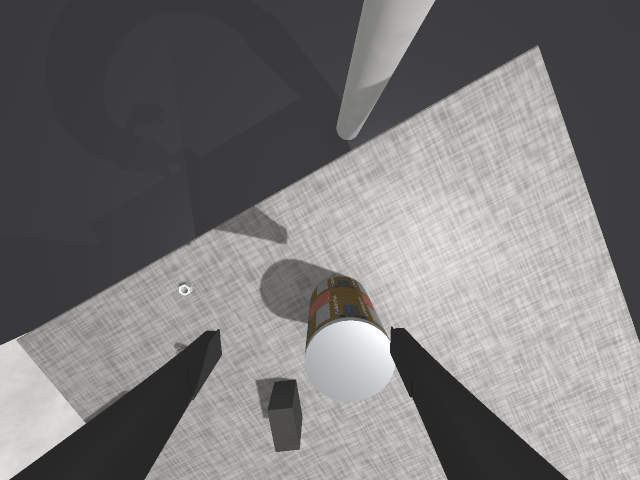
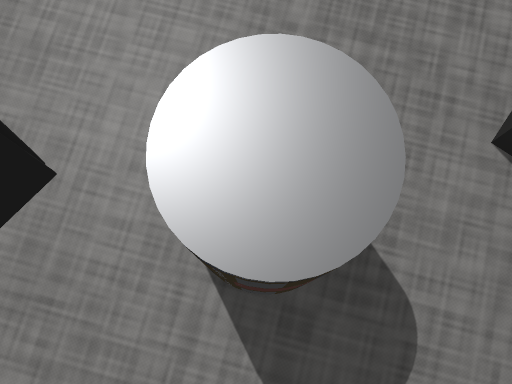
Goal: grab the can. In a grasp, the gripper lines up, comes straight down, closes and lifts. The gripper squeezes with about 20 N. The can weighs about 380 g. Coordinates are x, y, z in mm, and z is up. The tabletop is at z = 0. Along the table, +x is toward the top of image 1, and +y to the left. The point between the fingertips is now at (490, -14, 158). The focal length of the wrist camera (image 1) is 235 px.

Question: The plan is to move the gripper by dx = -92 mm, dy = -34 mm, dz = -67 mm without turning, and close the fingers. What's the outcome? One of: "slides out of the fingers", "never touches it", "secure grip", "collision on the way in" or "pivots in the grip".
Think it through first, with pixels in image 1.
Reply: Open fingertips: (295, 389) and (400, 388)
Their height above the table: 91 mm
Way in: clear.
The fingers overlap it by 19 mm from their tips.
They meet a corner or a slope.
That's too steep for friction to hold.
Answer: slides out of the fingers
